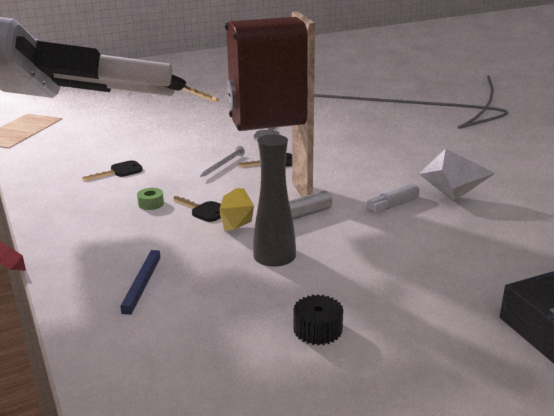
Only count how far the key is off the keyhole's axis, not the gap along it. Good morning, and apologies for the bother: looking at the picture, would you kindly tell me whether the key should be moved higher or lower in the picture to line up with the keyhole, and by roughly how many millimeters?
Higher, by 4.0 mm

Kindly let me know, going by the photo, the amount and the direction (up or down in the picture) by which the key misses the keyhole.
Down, 4.0 mm

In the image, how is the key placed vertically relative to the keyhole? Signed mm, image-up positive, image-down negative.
-4.0 mm

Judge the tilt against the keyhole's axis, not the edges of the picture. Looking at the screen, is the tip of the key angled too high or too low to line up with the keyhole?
Too low

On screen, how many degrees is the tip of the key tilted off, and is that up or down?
27°, down
